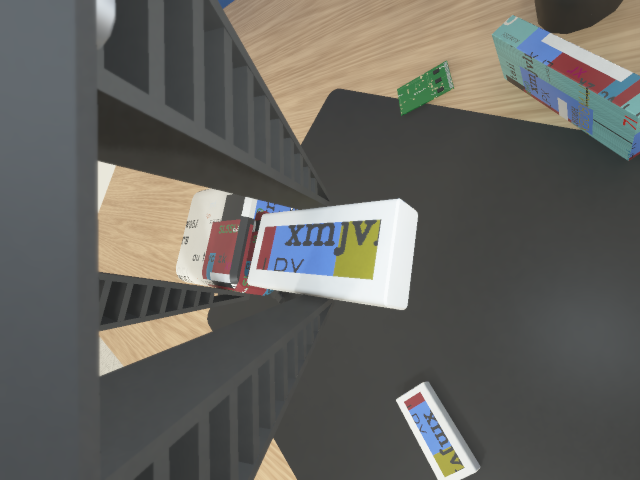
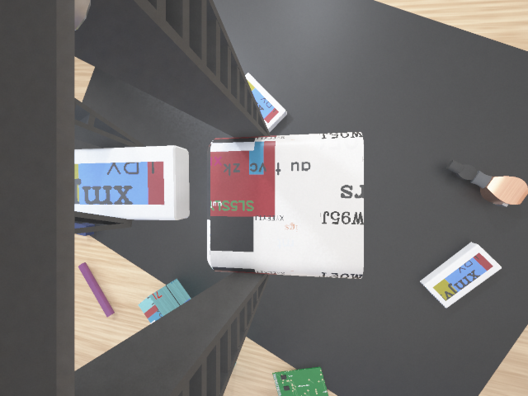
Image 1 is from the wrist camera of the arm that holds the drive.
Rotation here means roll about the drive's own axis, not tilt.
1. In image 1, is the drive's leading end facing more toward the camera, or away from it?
Away
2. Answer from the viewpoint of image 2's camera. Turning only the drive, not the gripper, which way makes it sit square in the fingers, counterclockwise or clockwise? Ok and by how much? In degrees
Clockwise, 16°
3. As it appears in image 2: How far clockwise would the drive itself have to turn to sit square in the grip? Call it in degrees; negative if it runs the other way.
+16
